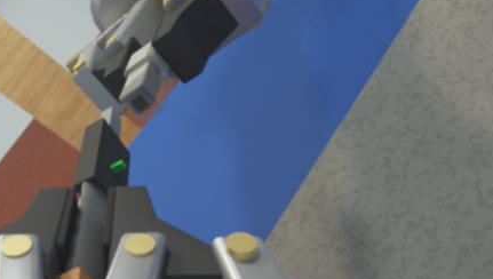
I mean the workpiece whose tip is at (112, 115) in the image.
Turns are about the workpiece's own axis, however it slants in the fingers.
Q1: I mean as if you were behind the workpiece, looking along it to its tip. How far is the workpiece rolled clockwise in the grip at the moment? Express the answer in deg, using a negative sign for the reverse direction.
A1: -30
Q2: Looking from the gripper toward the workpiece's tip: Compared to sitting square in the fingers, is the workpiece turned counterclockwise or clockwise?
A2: counterclockwise
